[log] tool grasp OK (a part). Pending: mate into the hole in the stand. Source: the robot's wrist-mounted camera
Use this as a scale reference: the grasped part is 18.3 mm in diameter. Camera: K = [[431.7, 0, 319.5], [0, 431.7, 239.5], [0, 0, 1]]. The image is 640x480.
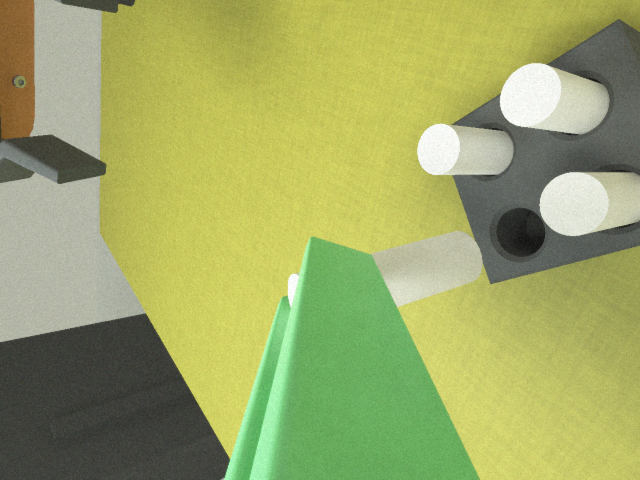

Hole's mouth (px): (517, 232)
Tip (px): (463, 256)
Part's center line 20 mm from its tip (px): (418, 269)
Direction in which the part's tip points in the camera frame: [0.88, -0.21, 0.42]
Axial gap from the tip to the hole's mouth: 38 mm
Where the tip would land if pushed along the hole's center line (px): (517, 244)
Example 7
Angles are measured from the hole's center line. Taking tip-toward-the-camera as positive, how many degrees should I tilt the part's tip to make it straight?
-14 degrees
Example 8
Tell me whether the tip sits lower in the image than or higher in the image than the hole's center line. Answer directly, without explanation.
Lower
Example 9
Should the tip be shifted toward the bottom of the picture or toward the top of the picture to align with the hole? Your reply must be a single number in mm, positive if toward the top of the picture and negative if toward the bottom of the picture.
5
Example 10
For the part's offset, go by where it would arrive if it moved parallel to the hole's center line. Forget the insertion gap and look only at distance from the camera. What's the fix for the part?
Move it toward the camera.
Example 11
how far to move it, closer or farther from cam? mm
closer, 1 mm
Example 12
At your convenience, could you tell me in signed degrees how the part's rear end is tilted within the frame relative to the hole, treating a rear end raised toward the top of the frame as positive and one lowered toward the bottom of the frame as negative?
-4°
